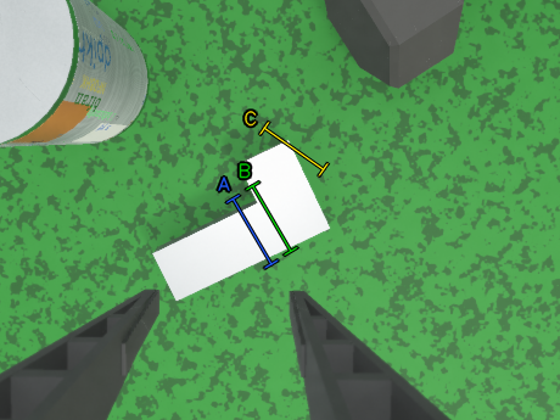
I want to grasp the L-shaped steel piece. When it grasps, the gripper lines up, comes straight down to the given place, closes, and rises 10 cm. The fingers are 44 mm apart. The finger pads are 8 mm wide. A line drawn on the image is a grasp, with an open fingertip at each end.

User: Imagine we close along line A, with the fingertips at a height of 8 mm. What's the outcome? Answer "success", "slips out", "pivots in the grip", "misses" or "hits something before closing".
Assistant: success
